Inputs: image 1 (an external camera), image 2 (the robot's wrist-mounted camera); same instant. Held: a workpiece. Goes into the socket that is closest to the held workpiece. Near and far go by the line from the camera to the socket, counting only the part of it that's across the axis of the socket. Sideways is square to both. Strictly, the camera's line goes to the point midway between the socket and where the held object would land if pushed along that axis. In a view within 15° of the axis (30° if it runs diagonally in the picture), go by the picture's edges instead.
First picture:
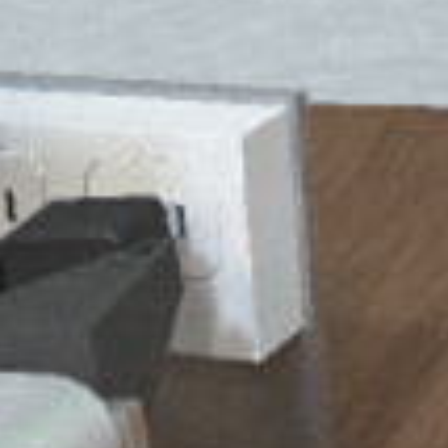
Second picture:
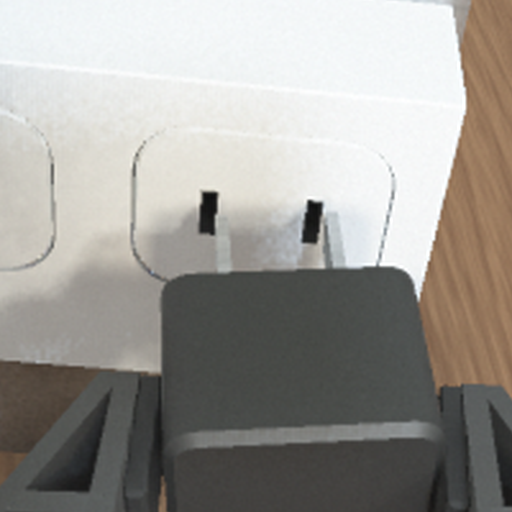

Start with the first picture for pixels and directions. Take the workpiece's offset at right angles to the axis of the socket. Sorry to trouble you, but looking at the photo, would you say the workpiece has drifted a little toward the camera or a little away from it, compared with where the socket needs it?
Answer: toward
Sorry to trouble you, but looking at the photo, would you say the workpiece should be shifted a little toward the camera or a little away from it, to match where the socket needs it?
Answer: away
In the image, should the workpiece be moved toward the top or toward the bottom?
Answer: Bottom
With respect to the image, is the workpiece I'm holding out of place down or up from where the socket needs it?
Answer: up
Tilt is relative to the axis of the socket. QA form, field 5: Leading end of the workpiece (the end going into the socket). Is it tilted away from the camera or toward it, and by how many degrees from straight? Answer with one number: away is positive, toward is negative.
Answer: 4°
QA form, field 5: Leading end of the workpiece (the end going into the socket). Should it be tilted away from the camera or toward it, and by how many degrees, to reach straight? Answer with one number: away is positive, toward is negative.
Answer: -4°
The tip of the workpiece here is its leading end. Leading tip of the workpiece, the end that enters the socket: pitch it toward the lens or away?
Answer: Toward the lens
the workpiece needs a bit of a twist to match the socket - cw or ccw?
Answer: cw
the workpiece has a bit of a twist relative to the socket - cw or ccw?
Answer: ccw
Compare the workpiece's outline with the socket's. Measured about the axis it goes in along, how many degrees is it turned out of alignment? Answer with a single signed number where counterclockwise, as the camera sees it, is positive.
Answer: +5 degrees
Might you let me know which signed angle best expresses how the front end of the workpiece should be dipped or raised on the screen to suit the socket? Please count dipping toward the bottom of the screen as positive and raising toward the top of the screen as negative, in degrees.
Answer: +3°
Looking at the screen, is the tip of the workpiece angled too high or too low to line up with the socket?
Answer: Too high
